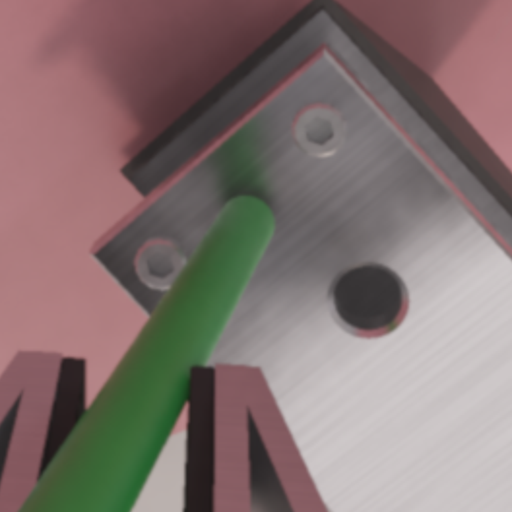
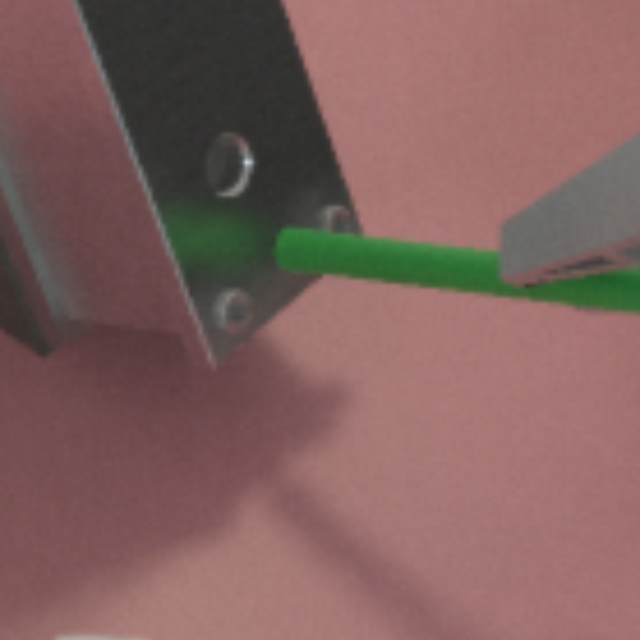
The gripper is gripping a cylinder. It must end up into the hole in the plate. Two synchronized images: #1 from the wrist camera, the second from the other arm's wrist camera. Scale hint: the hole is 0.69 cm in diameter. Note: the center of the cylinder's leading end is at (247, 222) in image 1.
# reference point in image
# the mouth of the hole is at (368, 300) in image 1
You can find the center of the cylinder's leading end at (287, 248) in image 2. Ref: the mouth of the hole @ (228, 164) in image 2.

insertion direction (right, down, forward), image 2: [-0.73, -0.03, 0.69]
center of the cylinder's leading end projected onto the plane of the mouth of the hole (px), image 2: (280, 247)
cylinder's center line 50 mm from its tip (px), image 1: (101, 469)
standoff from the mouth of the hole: 1 mm
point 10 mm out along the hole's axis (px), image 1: (372, 340)
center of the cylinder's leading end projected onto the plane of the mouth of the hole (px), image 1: (247, 218)
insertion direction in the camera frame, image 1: [0.14, -0.20, 0.97]
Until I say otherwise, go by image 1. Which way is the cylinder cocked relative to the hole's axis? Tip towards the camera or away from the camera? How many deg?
0 degrees
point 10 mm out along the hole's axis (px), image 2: (286, 168)
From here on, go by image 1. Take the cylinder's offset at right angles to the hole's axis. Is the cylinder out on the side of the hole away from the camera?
No
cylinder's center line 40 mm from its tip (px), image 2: (558, 280)
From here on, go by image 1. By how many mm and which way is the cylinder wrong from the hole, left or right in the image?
12 mm left
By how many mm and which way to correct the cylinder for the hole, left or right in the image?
12 mm right
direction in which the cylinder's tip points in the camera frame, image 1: [0.26, -0.19, 0.95]
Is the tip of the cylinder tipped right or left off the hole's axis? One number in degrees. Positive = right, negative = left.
7
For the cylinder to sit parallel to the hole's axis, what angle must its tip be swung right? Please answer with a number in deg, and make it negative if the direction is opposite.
-7
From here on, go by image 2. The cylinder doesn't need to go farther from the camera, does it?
No, it doesn't.
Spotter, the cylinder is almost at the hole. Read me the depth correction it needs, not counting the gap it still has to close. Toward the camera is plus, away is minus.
+11 mm
